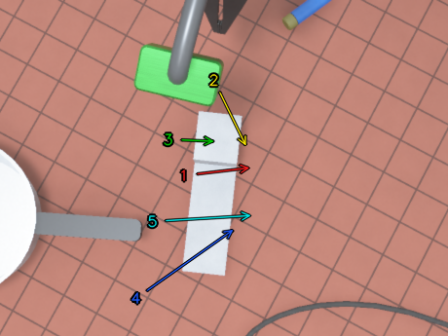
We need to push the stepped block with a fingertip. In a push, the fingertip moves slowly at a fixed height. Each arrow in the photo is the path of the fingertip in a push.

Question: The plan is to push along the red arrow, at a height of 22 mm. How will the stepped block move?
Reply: It slides along with almost no turn.
